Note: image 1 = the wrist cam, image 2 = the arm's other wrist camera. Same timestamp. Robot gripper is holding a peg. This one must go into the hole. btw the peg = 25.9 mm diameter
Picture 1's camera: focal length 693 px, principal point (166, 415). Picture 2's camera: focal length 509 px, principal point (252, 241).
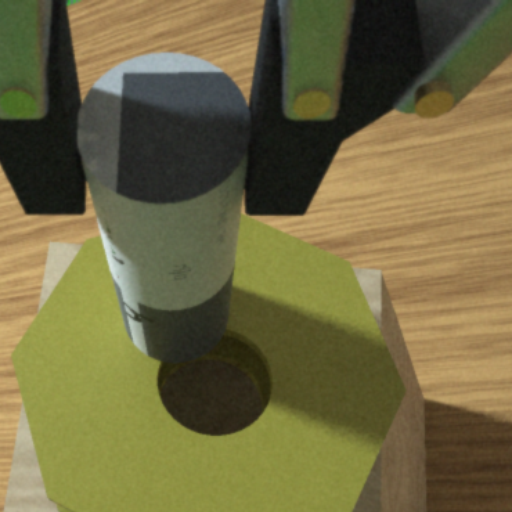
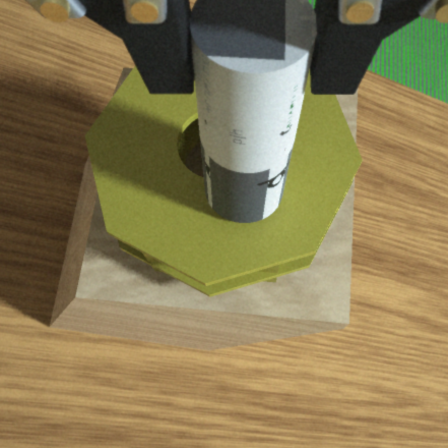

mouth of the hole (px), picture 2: (217, 142)
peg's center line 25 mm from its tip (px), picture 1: (172, 266)
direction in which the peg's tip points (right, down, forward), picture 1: [0.04, 0.25, 0.97]
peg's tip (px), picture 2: (244, 187)

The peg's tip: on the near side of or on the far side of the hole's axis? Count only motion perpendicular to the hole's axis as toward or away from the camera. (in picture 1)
far side

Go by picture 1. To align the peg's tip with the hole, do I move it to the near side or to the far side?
near side
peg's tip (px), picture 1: (175, 313)
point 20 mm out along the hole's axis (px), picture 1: (221, 346)
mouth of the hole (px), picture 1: (214, 380)

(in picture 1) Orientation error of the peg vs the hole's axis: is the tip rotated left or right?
right
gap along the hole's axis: 1.2 mm
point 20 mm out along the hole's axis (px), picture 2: (213, 109)
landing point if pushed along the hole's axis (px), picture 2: (244, 188)
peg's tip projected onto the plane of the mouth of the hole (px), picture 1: (175, 315)

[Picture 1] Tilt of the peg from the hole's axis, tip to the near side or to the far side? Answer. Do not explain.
far side

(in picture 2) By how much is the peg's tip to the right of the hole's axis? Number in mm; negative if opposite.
7.7

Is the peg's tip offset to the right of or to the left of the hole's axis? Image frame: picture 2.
right
